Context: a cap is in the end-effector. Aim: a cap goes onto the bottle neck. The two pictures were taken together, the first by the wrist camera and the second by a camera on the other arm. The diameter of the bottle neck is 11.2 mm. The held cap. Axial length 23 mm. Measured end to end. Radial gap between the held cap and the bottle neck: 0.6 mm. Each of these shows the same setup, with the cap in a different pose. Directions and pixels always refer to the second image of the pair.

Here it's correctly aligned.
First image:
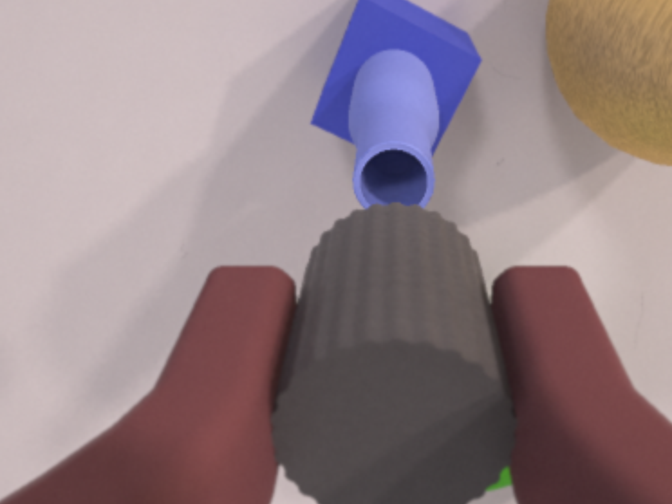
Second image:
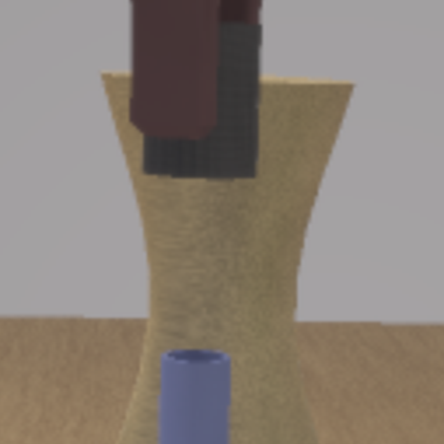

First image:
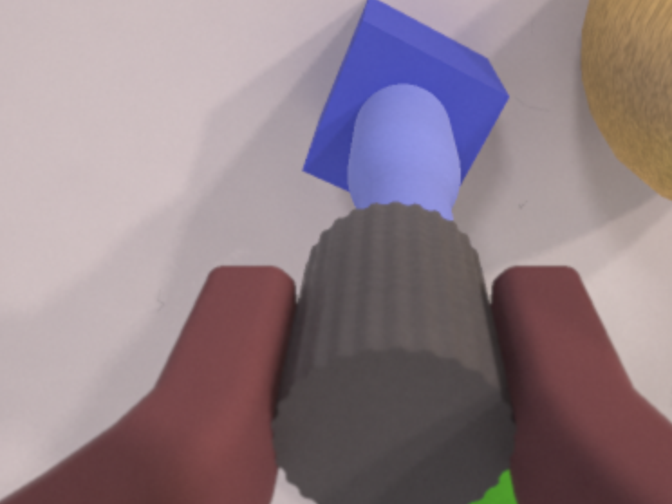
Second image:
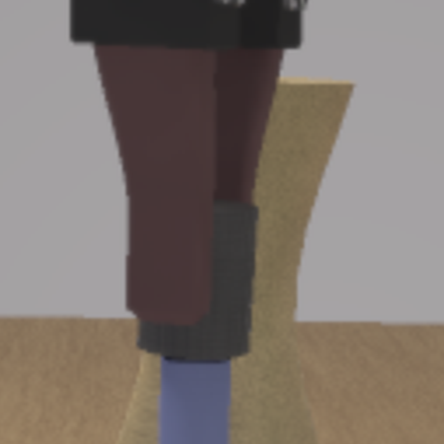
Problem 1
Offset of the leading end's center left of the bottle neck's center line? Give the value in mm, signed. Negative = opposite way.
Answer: 0.4

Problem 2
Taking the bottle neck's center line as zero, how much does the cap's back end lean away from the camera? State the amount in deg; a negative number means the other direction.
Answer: 0

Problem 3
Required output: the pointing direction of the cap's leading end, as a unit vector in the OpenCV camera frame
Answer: [-0.07, 0.96, 0.25]

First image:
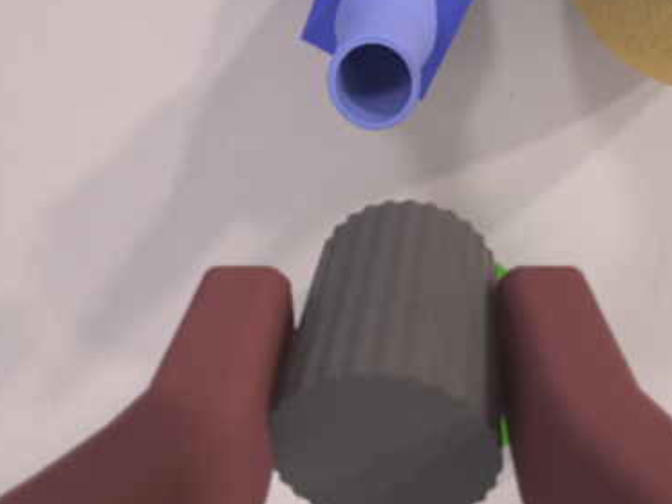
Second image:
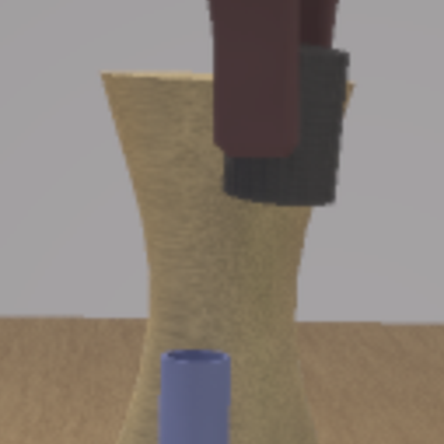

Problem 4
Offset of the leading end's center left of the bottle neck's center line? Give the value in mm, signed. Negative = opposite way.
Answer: -12.3

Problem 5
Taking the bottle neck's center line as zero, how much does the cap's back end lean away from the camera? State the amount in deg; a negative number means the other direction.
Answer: -4

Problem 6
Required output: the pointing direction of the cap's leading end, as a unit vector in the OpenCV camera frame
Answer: [-0.10, 0.94, 0.32]

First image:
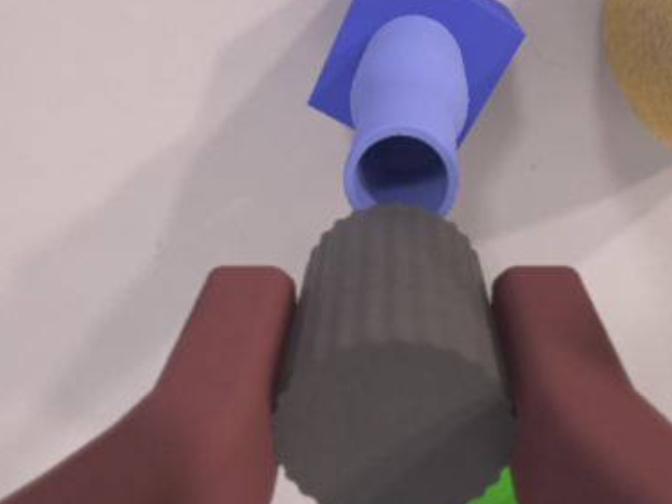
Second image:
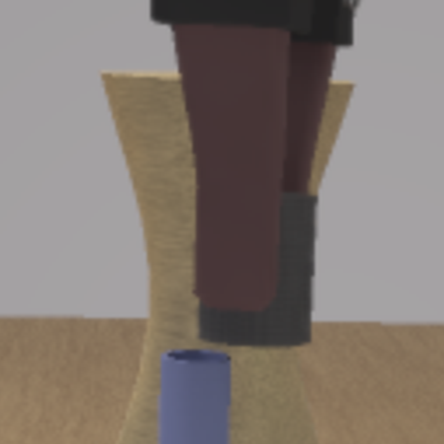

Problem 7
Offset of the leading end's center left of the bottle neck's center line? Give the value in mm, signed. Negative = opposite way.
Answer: -9.1

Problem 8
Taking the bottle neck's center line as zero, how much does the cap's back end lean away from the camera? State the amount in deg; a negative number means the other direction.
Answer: 3

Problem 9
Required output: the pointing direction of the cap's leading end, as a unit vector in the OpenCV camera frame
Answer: [-0.05, 0.98, 0.21]
